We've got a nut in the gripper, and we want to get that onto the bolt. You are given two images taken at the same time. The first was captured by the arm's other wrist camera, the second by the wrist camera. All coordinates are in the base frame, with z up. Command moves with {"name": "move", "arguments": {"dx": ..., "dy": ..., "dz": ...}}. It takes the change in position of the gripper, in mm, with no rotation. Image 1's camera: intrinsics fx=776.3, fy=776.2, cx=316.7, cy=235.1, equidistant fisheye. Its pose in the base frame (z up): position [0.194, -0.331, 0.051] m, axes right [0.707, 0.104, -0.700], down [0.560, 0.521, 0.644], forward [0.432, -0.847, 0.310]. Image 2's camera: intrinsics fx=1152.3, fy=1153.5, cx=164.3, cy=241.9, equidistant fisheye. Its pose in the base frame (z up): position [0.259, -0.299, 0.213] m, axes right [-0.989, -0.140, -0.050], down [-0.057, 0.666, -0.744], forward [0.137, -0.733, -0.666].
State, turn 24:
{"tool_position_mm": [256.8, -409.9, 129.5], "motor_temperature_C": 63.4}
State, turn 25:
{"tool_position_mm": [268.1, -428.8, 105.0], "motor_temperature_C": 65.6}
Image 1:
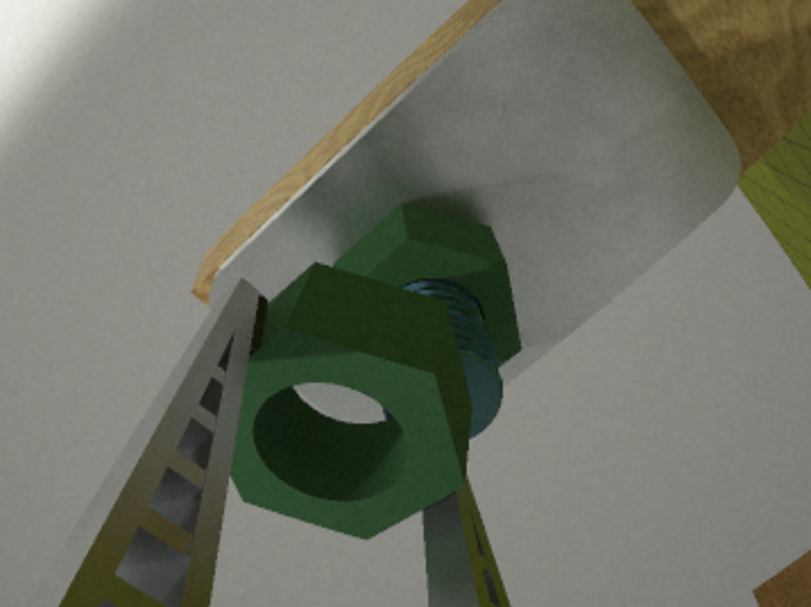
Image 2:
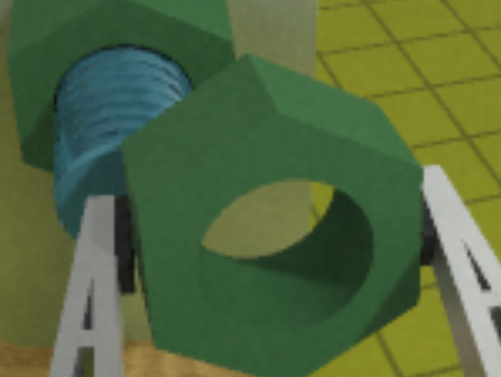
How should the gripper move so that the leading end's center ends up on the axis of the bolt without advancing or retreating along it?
{"name": "move", "arguments": {"dx": 18.9, "dy": 3.7, "dz": -5.0}}
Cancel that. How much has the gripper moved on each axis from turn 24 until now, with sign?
[11.3, -18.9, -24.5]
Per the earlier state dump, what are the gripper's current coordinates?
[268.1, -428.8, 105.0]
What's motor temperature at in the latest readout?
65.6 C
